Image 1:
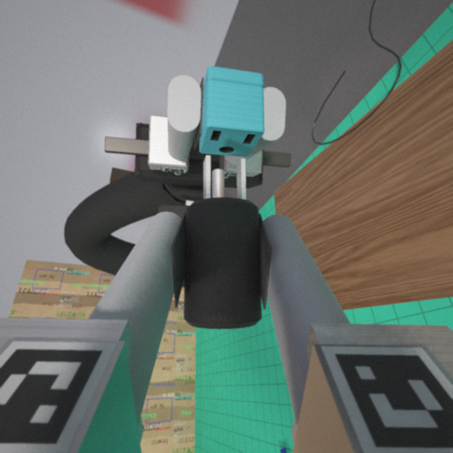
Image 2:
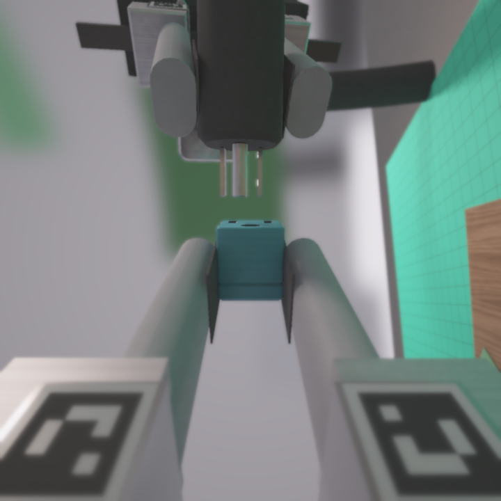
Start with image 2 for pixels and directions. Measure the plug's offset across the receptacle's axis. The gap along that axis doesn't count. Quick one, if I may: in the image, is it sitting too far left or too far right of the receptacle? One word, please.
left
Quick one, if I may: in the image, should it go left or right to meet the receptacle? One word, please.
right
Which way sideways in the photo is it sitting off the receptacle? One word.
left
